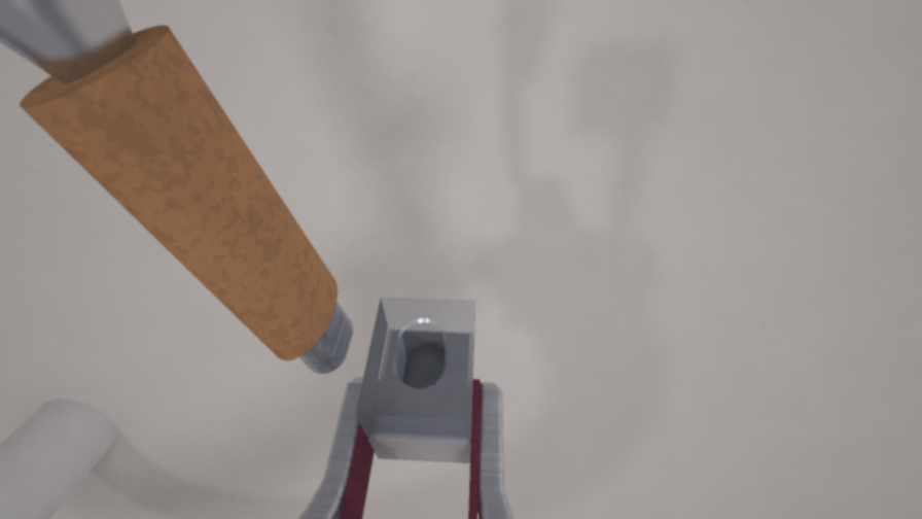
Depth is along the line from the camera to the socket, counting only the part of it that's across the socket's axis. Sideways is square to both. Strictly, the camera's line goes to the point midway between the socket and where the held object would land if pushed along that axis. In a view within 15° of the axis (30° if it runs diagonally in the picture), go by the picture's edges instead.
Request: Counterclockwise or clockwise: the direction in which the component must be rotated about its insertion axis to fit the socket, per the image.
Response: counterclockwise
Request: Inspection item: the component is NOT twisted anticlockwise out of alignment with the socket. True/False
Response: True
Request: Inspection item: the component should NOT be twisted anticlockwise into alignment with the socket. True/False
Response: False
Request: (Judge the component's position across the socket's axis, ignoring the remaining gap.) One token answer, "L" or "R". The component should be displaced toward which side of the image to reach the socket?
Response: R
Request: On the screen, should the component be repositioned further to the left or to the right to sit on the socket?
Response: It should be repositioned further to the right.
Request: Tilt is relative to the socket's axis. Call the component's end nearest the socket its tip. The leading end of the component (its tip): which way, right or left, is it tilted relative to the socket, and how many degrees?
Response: Right, 10°
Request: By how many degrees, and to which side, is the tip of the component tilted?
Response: 10° to the right
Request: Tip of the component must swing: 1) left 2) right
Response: 1
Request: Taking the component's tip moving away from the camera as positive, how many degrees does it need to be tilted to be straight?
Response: 6°
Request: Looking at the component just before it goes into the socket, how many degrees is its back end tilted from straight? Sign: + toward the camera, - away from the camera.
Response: -6°
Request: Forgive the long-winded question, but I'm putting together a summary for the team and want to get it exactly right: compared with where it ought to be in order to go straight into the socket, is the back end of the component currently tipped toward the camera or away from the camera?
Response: Away
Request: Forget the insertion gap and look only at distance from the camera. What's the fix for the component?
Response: Move it toward the camera.
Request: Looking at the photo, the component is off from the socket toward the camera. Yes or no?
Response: No
